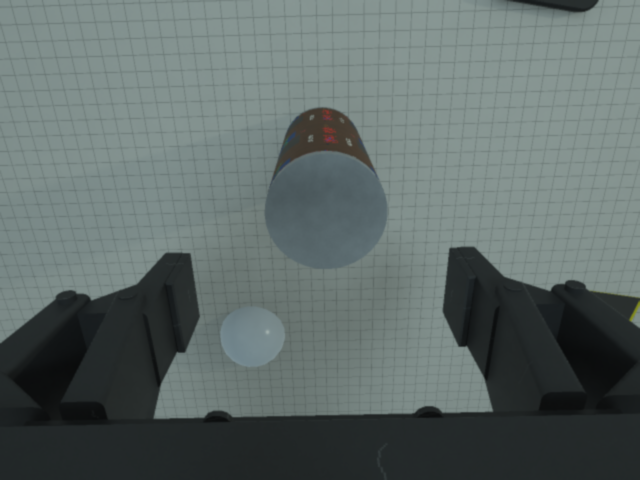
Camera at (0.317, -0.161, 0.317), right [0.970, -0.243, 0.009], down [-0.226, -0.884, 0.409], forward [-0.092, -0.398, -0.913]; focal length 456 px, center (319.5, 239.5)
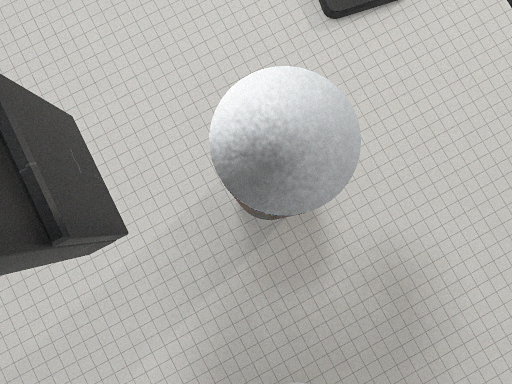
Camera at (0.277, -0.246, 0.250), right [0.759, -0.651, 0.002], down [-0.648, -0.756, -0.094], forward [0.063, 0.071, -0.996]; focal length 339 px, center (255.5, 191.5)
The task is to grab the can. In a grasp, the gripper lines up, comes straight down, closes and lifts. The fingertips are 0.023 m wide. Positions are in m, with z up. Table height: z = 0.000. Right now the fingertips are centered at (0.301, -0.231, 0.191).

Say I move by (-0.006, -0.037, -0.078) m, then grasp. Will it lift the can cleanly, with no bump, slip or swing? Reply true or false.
false

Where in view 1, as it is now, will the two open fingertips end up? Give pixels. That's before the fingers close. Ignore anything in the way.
(247, 272) and (404, 269)

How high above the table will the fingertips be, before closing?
0.114 m
